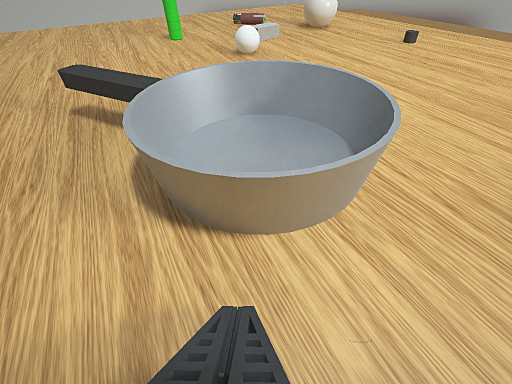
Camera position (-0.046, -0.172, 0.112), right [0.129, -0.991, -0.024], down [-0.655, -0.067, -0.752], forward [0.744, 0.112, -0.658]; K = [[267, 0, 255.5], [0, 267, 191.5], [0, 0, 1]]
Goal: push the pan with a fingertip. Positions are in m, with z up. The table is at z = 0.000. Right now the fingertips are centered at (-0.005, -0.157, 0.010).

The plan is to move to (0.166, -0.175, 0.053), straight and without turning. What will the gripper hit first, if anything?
The pan

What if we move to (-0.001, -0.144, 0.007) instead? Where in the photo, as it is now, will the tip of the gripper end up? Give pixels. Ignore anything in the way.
(207, 310)

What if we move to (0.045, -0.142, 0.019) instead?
(223, 206)

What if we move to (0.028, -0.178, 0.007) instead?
(296, 257)

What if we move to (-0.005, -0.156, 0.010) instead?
(234, 319)
